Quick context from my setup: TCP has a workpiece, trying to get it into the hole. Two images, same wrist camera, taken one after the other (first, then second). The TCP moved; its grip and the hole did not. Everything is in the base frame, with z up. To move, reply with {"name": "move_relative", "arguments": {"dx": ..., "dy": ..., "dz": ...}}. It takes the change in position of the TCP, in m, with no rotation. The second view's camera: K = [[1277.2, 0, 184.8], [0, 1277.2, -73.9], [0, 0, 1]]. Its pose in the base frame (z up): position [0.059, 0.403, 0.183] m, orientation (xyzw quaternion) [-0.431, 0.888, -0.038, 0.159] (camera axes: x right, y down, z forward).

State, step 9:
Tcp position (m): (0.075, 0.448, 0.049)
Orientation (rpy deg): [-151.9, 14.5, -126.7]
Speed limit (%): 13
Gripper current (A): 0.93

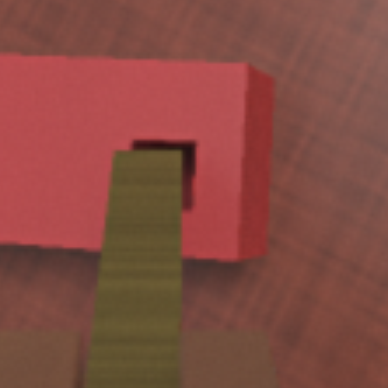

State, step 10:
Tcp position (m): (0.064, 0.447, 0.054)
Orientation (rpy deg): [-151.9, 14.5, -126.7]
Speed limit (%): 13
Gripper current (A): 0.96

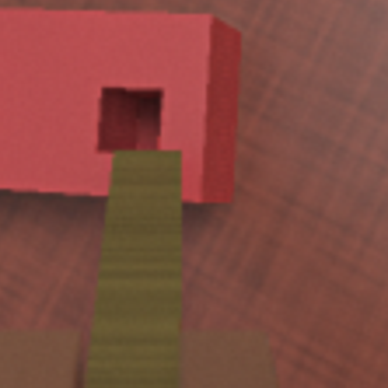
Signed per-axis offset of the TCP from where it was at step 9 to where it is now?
(-0.011, -0.001, 0.005)
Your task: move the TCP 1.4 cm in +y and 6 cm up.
{"name": "move_relative", "arguments": {"dx": 0.000, "dy": 0.014, "dz": 0.060}}
